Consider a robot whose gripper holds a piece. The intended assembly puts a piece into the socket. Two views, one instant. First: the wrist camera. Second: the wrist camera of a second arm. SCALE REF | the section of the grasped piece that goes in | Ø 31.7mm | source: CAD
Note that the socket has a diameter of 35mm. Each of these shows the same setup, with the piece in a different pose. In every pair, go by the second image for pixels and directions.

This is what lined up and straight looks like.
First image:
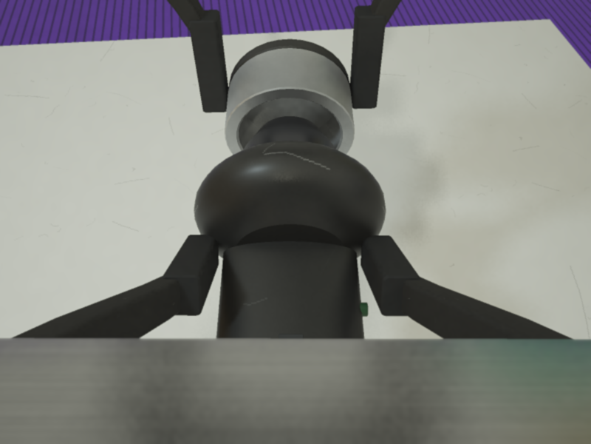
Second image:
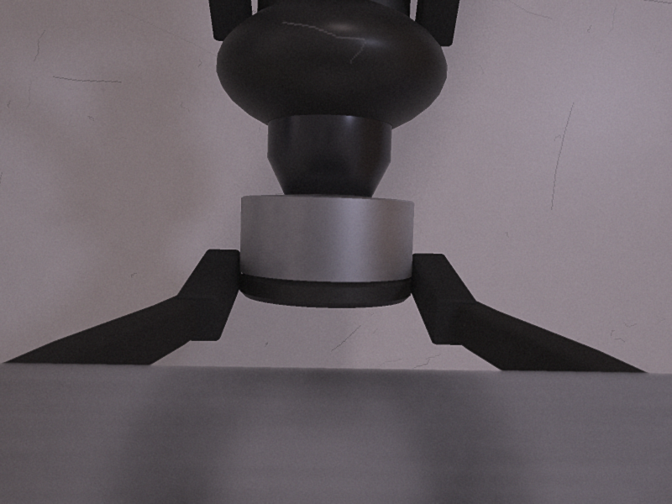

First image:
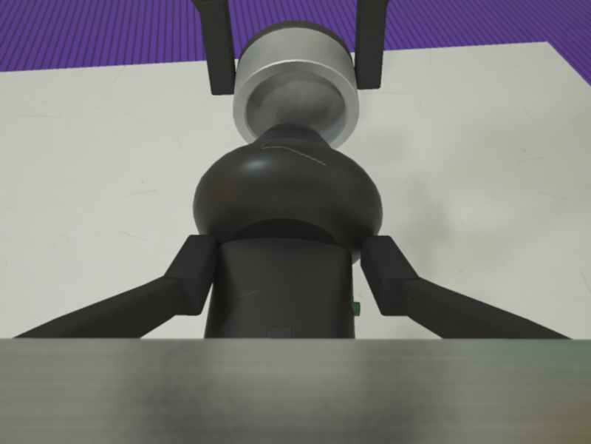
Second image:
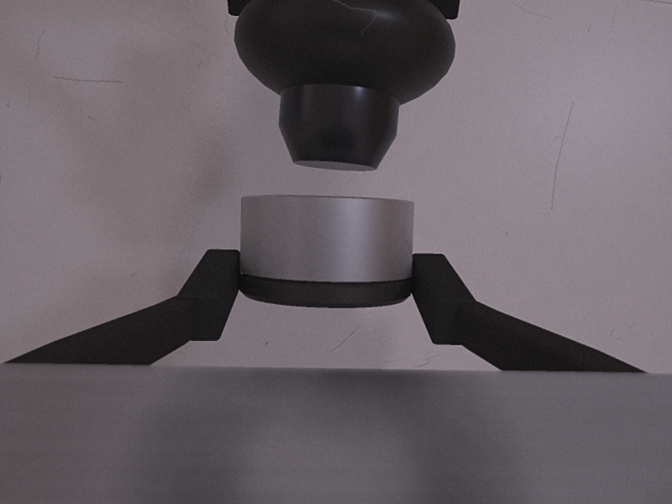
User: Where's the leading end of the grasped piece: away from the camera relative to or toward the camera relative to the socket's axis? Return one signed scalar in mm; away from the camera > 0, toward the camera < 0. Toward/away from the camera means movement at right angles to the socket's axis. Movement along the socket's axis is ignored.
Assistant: 6.2

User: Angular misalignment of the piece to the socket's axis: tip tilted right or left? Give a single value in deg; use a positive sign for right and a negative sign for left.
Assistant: -3

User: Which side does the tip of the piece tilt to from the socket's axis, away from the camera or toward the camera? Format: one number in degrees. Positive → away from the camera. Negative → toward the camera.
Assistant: 0
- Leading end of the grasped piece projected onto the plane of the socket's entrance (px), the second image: (333, 200)
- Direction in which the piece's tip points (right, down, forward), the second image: [-0.08, 0.99, 0.06]
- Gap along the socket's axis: 9.2 mm

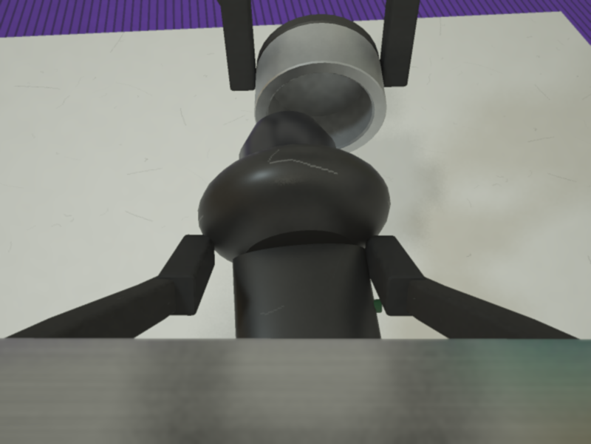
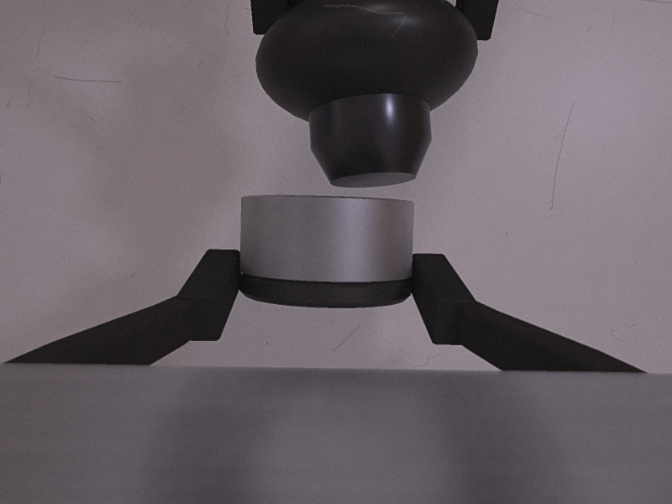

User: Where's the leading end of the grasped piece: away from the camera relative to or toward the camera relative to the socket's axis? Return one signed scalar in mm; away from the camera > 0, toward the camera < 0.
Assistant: 3.0

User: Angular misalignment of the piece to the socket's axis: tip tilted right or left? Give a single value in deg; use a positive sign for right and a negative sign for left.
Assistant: 5

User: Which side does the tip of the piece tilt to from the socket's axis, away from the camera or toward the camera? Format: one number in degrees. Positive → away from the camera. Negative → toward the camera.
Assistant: -5
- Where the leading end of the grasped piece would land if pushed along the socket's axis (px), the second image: (372, 201)
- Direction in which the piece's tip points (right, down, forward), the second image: [0.06, 1.00, -0.04]
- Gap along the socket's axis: 5.4 mm

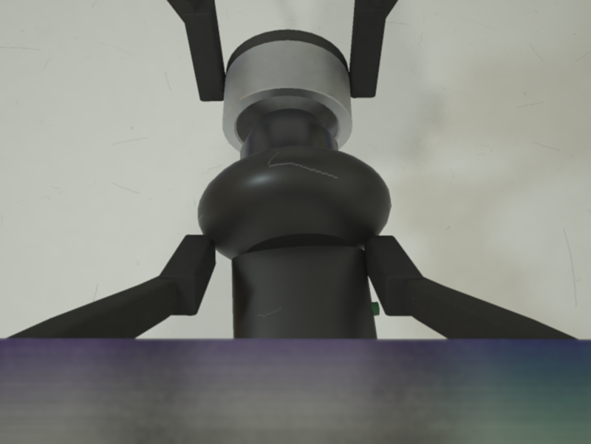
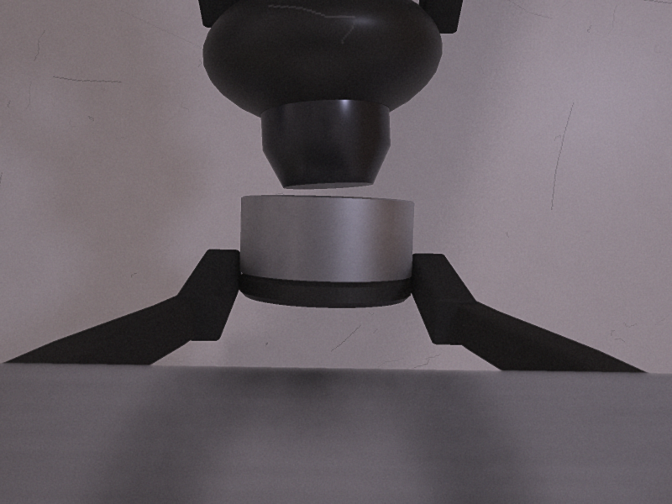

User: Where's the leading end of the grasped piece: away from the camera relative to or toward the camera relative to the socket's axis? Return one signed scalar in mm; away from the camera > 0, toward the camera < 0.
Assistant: -4.7

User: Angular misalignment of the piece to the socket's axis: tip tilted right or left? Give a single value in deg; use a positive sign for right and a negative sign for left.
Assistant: 4

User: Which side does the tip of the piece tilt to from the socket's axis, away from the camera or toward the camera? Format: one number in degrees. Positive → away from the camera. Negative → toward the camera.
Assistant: 0
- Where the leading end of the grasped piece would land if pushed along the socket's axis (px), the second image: (327, 198)
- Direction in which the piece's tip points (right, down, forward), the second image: [0.04, 1.00, 0.06]
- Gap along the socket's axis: 3.2 mm

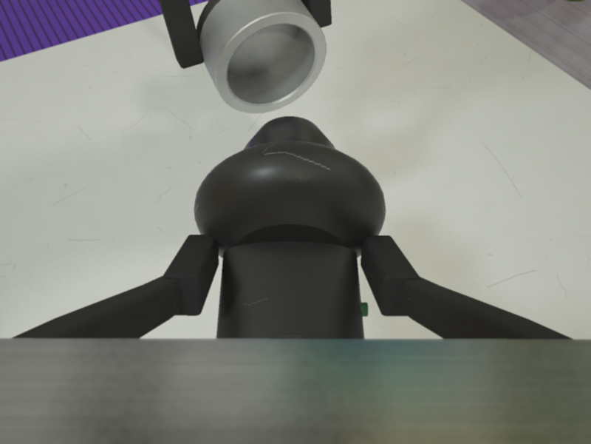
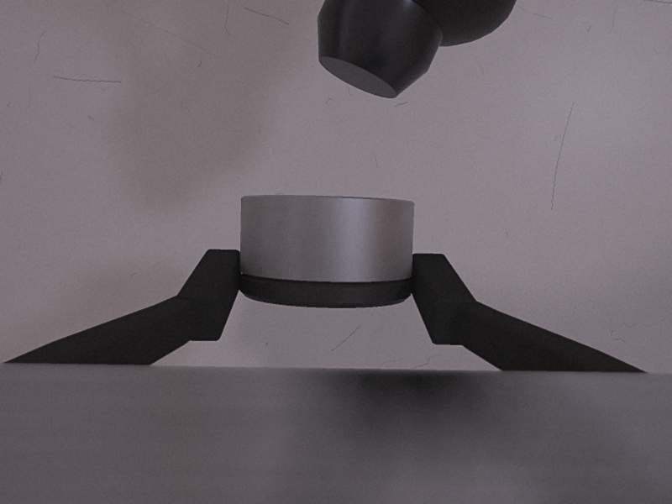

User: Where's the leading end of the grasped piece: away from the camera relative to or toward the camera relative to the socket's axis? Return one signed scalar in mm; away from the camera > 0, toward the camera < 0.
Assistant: 3.6

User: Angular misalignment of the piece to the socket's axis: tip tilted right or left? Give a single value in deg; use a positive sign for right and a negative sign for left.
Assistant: -23

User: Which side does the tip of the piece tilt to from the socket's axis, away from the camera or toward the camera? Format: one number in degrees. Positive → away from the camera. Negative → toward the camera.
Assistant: 1
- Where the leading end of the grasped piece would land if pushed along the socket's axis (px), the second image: (353, 200)
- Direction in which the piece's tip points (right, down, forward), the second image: [-0.42, 0.91, 0.07]
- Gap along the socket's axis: 32.0 mm

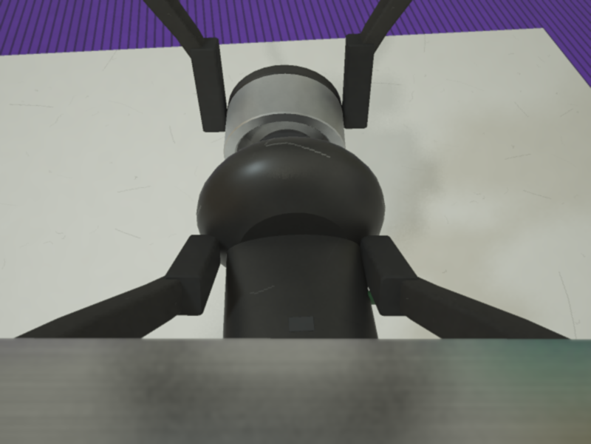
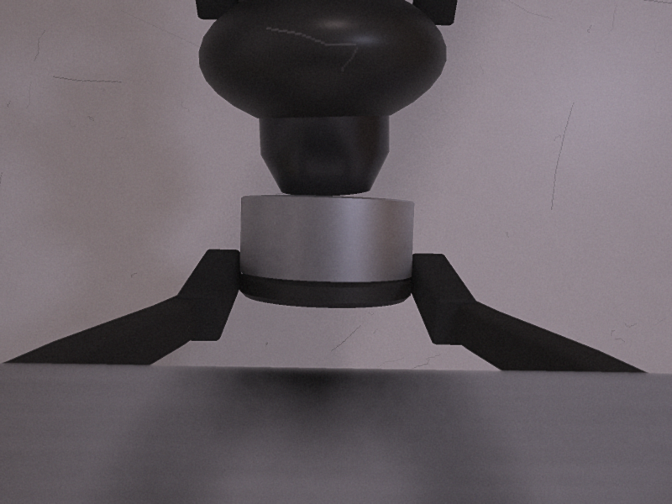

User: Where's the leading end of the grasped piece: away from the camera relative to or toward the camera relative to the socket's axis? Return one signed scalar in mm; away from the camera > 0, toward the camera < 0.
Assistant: -3.7

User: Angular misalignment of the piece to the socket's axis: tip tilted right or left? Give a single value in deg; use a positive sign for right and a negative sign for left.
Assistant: 3

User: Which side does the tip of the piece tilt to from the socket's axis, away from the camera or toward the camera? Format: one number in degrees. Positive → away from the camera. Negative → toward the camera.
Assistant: 10
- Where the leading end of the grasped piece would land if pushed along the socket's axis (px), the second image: (325, 199)
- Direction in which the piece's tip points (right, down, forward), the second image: [0.02, 0.97, 0.24]
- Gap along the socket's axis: 2.3 mm
